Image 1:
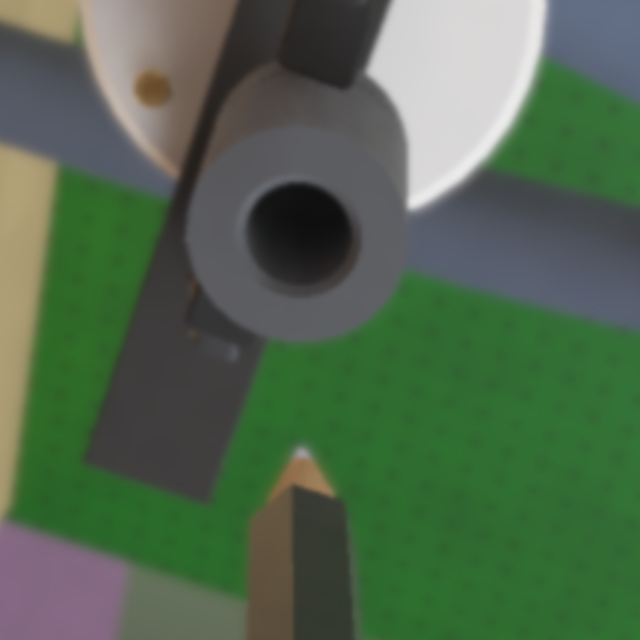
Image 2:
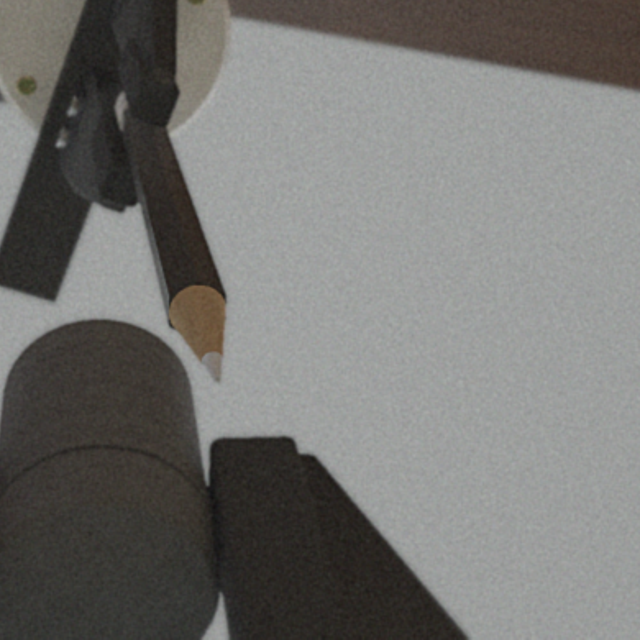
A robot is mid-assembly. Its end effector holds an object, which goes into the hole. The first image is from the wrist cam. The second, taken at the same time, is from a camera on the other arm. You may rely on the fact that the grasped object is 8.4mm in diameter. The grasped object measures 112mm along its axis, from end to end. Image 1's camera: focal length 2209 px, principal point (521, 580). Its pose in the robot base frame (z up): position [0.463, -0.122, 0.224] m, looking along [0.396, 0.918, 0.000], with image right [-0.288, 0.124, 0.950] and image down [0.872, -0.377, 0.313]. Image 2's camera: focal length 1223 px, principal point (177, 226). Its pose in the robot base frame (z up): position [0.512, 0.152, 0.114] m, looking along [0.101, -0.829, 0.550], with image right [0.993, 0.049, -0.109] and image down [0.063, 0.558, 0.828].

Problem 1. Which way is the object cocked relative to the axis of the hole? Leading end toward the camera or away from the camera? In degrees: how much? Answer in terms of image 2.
toward, 2 degrees
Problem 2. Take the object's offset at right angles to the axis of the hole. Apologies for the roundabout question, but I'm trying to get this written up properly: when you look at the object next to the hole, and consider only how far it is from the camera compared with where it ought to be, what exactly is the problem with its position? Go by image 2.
It's too far from the camera
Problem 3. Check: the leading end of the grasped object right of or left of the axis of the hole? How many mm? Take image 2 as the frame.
right, 12.8 mm
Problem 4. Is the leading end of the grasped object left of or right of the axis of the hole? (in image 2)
right
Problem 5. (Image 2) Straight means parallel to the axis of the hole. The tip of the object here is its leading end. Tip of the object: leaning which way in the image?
Right
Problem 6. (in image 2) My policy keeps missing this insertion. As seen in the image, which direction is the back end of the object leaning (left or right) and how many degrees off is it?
Left, 3 degrees
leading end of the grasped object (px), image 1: (301, 452)
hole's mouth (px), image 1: (298, 236)
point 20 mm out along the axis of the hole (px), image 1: (286, 310)
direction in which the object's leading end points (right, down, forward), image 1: [-0.10, -0.40, 0.91]
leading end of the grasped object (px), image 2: (217, 380)
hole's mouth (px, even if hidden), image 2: (98, 402)
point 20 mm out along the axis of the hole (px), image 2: (96, 309)
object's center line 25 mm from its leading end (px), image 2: (190, 288)
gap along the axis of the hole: 13.1 mm
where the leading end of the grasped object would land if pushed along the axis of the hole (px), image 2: (230, 446)
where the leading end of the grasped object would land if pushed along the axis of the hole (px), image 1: (308, 396)
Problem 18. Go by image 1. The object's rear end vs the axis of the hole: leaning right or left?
right
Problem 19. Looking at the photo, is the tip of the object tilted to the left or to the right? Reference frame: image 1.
To the left.
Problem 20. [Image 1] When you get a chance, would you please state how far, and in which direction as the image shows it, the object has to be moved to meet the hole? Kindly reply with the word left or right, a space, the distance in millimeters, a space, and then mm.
left 2.7 mm
